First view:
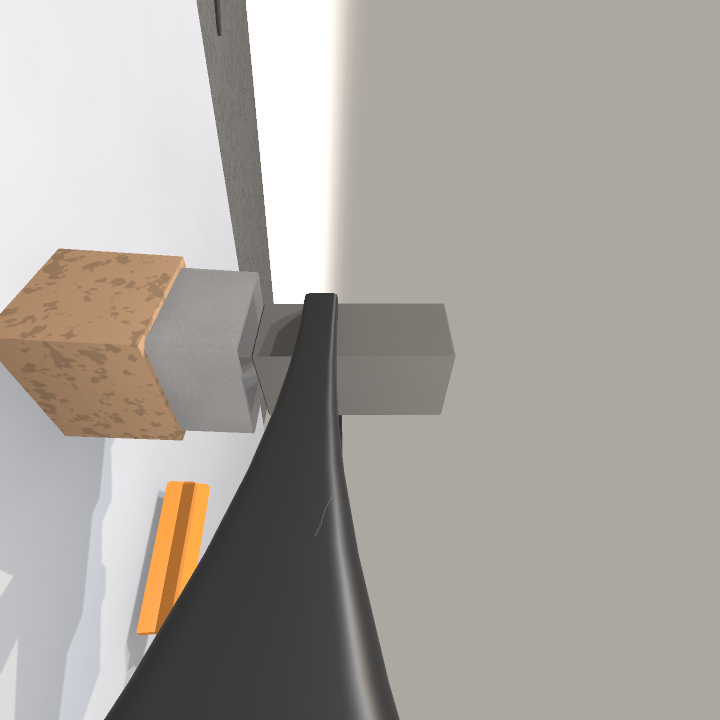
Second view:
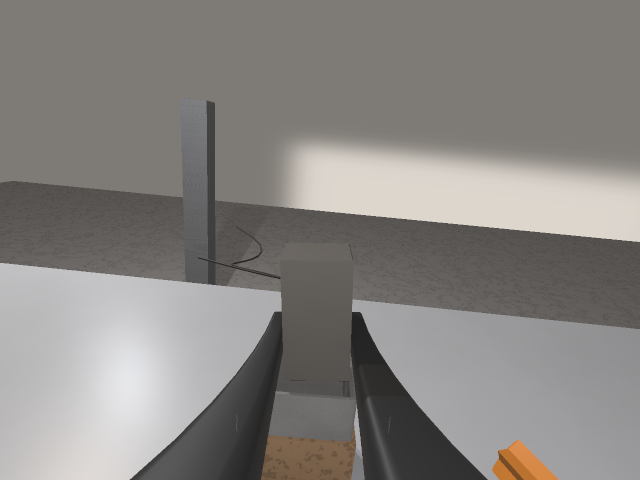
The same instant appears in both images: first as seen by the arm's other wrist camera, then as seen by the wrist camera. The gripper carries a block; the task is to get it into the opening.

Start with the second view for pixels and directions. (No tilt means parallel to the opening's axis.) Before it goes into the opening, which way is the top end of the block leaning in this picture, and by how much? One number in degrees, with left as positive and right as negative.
5°

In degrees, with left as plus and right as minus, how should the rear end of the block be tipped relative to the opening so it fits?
-5°

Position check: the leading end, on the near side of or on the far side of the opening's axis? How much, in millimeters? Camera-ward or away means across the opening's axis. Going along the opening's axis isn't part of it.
0 mm

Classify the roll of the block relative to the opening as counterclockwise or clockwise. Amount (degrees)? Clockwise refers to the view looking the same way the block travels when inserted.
0 deg
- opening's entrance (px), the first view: (256, 355)
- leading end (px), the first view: (266, 361)
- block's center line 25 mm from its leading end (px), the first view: (353, 360)
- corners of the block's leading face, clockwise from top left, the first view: (263, 306), (277, 364), (268, 413), (251, 356)
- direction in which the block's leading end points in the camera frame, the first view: [-1.00, 0.00, 0.00]
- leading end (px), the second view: (317, 365)
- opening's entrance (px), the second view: (311, 369)
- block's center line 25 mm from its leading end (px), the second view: (317, 312)
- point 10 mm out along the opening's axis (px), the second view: (313, 349)
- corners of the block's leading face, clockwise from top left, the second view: (289, 351), (345, 351), (348, 381), (285, 380)
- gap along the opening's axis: 3 mm
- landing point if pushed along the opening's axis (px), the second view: (316, 370)
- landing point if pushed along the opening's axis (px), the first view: (256, 360)

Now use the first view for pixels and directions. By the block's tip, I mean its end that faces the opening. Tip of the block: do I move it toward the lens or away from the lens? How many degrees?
Toward the lens, 4°

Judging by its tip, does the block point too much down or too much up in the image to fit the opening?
down

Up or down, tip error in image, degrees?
Down 3°
